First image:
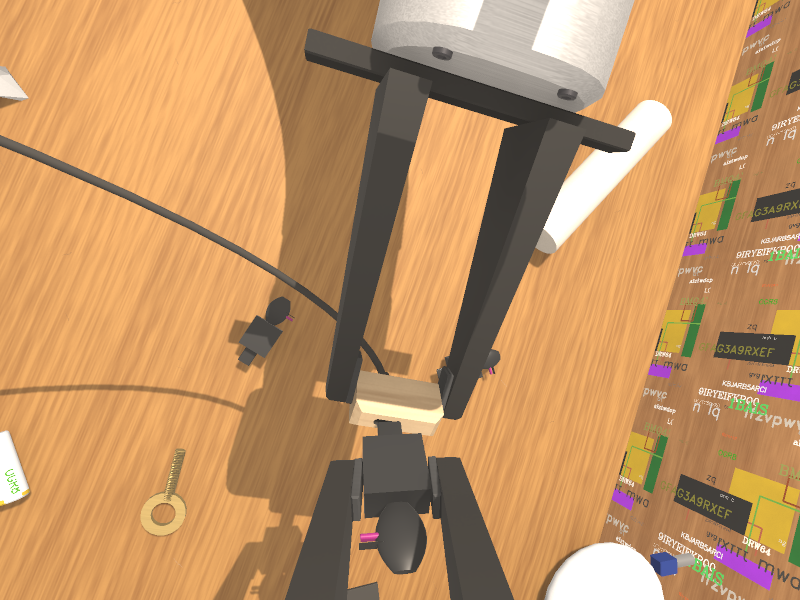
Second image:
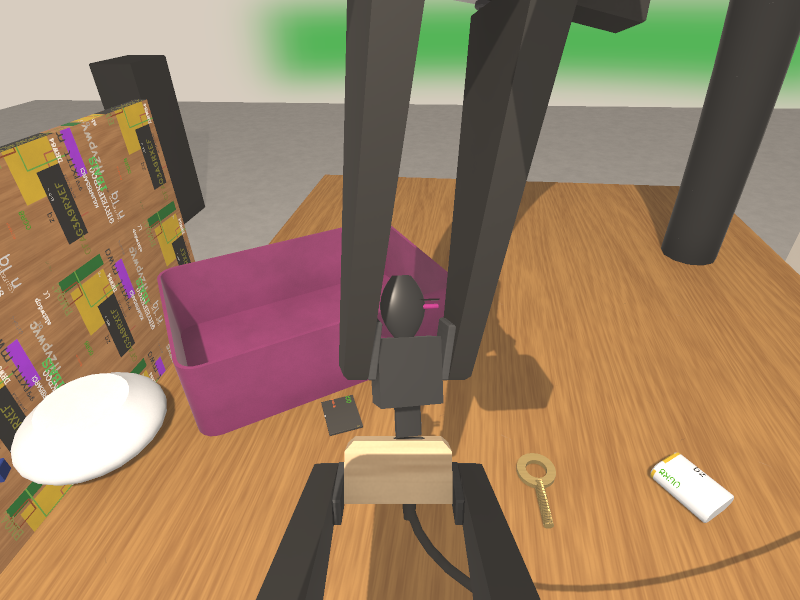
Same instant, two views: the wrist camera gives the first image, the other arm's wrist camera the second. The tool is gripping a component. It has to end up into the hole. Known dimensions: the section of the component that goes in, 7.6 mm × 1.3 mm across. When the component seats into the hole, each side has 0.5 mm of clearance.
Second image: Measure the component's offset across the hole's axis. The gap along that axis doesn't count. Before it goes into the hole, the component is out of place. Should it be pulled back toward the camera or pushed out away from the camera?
Pushed out
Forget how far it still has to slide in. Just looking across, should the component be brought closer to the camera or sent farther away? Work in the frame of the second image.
farther away
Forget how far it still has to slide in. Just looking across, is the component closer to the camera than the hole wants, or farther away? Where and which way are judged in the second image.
closer
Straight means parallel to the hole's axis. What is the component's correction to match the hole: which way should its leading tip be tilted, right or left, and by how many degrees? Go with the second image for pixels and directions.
Left, 2.6 degrees
